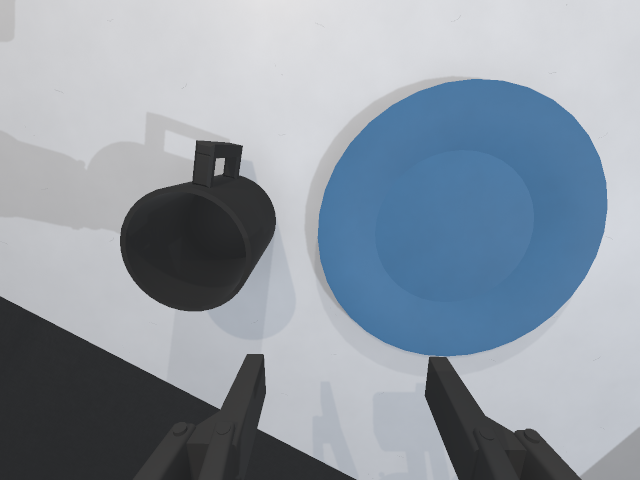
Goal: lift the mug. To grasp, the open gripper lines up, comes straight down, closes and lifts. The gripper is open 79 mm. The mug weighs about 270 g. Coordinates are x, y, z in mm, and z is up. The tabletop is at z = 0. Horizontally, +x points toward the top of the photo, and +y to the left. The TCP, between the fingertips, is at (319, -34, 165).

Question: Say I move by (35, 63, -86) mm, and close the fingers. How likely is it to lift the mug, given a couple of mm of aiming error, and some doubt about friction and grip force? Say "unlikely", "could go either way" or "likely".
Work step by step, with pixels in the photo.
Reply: Open fingertips: (198, 251) and (307, 252)
Their height above the table: 79 mm
Way in: clear.
The fingers overlap it by 23 mm from their tips.
Width at the pads: 7 mm
Once gripped, the pads press on it about 10° from head-on.
Weight: about 270 g
Center of mass: (217, 223), 41 mm horizontally from the middle of where it's gripped
The pads can hold that.
Answer: likely

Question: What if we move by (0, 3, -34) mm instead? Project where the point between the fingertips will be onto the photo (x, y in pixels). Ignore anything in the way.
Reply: (337, 336)

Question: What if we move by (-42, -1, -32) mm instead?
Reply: (341, 396)

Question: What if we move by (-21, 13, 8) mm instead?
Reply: (318, 423)

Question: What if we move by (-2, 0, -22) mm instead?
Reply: (343, 352)

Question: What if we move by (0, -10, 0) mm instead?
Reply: (365, 375)

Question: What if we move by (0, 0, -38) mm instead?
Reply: (341, 332)

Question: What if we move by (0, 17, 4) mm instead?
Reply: (311, 381)

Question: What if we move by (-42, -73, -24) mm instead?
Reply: (465, 408)
